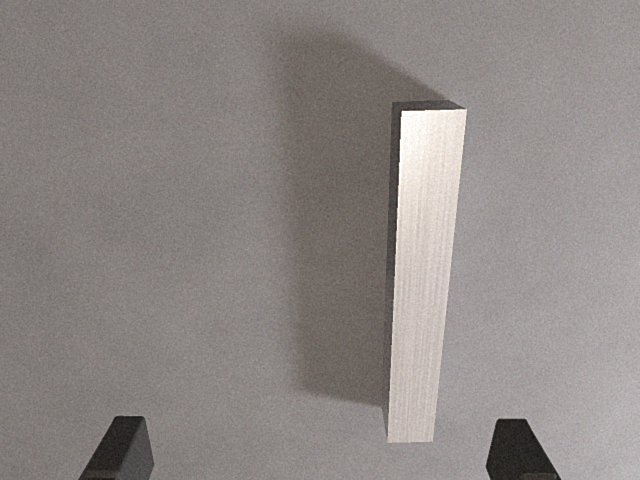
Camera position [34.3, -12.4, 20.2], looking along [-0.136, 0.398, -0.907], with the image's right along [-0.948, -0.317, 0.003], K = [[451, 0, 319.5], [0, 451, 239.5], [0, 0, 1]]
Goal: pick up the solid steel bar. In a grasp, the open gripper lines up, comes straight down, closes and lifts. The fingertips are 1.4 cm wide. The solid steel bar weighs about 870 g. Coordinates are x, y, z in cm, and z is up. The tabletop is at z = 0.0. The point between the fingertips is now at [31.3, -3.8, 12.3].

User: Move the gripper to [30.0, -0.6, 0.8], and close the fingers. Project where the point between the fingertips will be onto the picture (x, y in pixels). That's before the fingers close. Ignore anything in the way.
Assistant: [325, 304]

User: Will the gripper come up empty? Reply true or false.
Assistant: true

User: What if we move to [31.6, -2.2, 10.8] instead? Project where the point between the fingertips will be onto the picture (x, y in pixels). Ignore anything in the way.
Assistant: [295, 433]

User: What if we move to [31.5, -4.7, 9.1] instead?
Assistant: [324, 332]

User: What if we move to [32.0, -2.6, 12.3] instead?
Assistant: [282, 469]

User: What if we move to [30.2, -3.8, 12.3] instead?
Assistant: [366, 452]

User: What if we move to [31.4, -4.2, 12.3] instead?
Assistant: [323, 430]
